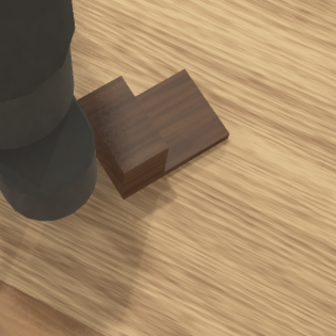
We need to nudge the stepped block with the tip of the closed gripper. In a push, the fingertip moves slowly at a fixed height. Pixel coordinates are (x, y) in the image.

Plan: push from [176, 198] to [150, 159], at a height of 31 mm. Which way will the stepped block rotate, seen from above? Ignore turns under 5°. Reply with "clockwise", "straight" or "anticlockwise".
straight
